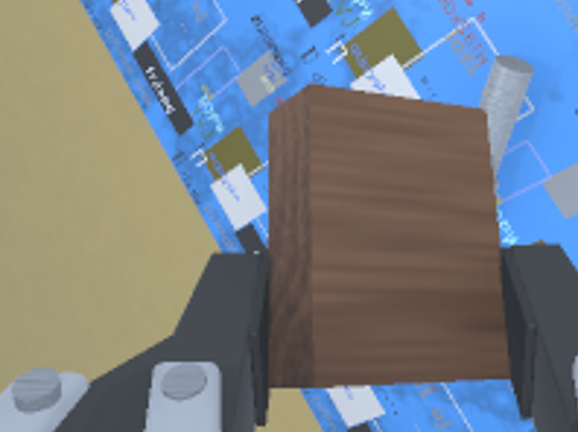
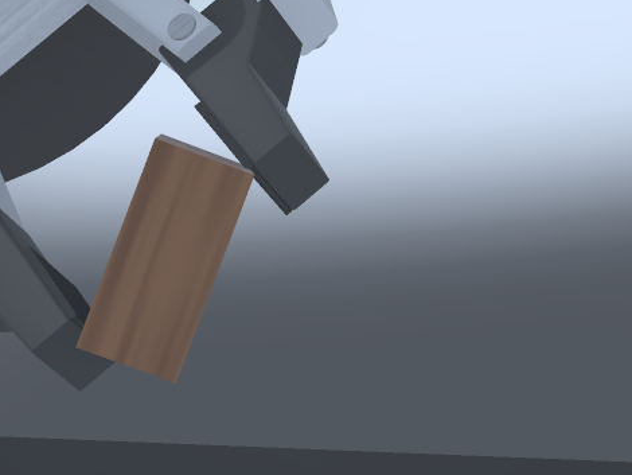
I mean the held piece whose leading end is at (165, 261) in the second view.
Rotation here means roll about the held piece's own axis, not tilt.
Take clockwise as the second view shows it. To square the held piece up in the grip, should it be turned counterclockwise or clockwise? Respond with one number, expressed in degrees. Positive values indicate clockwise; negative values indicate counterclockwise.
29.1
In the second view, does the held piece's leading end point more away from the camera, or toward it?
Toward
